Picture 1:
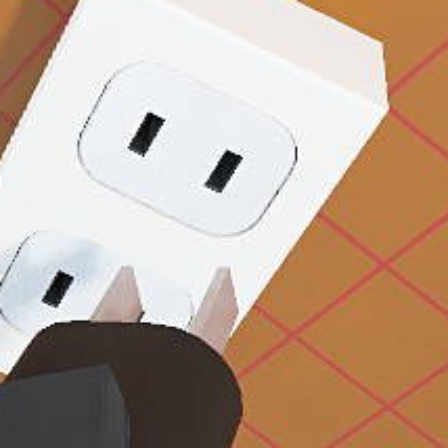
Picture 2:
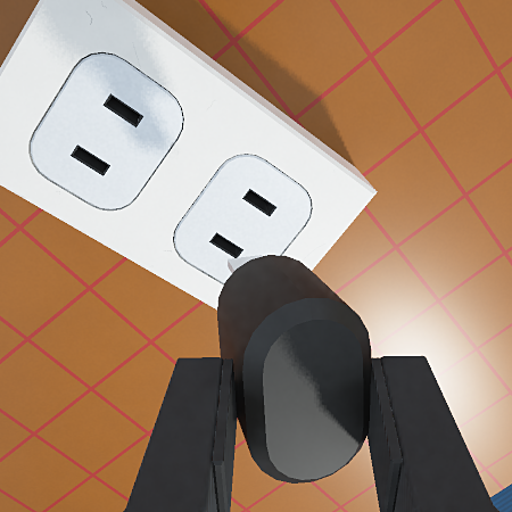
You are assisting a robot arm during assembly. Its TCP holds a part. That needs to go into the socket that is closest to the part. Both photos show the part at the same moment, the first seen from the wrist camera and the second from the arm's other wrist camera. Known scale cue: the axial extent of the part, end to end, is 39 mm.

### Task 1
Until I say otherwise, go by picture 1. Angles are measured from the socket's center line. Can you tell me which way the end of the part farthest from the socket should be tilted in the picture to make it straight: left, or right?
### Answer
Right
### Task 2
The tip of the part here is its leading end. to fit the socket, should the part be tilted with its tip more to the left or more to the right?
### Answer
left
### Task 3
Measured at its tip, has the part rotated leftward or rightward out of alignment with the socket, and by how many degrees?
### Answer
Rightward, 11°
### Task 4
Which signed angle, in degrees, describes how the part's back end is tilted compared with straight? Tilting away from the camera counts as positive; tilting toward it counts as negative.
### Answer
-4°
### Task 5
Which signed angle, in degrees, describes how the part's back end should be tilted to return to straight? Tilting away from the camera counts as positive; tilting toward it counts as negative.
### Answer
+4°
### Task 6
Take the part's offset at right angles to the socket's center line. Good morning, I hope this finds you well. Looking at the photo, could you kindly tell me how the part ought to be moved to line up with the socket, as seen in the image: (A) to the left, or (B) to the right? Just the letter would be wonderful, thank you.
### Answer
A
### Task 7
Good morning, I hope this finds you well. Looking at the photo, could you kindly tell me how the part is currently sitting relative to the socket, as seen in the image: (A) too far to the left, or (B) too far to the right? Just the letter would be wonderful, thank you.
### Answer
B
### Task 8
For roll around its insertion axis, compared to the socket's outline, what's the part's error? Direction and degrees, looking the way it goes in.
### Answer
Counterclockwise 39°
